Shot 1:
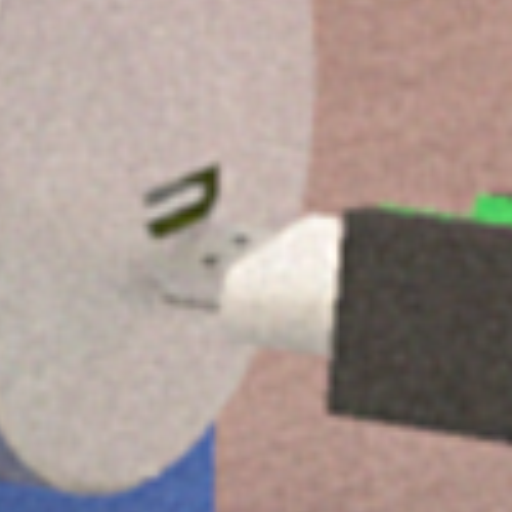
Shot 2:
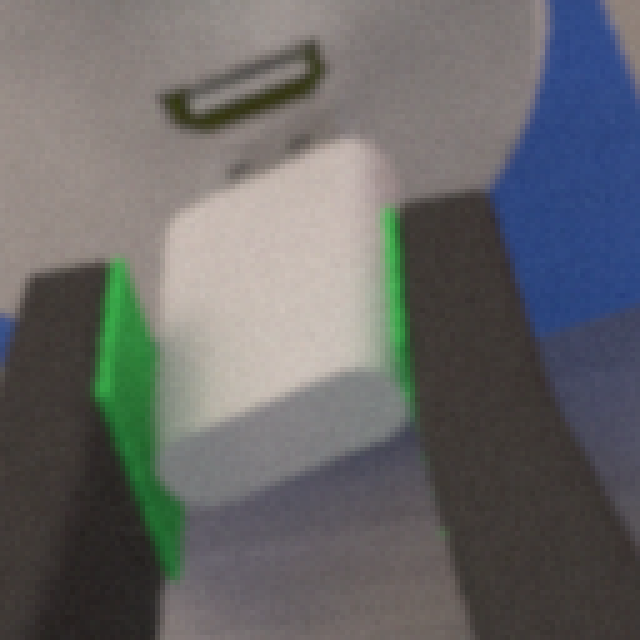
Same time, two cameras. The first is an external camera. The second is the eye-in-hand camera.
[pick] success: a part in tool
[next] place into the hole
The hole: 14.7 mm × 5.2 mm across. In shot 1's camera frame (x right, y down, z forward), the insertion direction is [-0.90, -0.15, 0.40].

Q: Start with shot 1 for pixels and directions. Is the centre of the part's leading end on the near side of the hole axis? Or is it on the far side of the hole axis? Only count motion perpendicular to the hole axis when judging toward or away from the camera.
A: far side

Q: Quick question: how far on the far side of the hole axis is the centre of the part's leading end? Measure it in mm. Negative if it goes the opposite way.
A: 2.2

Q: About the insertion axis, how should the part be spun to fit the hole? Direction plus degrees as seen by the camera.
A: CW 5.7°

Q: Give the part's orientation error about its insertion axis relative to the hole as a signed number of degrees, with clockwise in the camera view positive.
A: -5.7°
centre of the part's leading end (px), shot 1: [188, 266]
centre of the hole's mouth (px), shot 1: [182, 204]
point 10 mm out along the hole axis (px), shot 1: [272, 216]
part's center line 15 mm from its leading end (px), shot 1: [324, 285]
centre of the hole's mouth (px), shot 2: [248, 92]
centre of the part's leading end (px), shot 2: [280, 148]
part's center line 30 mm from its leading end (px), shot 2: [280, 363]
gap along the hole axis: 0.4 mm
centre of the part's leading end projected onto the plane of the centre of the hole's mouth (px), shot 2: [280, 145]
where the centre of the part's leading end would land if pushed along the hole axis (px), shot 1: [184, 266]

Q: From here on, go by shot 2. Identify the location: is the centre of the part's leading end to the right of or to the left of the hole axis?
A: right

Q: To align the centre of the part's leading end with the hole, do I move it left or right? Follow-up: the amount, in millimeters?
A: left, 3.0 mm
